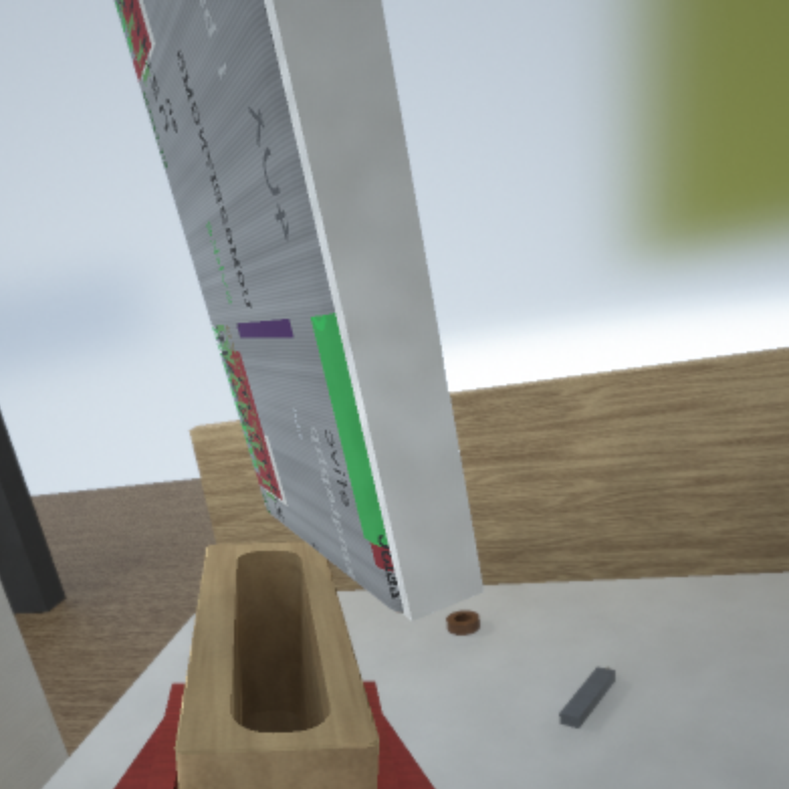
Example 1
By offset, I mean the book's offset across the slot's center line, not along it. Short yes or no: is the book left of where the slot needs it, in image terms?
No
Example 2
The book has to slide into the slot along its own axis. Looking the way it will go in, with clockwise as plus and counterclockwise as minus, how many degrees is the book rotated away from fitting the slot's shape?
-15°
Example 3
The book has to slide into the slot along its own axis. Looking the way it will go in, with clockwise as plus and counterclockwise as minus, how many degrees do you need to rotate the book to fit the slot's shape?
+15°
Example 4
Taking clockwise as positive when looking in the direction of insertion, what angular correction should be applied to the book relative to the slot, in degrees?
15°
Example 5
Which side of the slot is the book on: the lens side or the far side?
the far side
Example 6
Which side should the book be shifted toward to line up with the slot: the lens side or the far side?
the lens side
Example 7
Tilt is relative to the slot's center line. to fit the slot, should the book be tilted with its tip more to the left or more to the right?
left
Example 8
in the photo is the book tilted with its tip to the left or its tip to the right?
right
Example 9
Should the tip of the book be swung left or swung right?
It should be swung left.
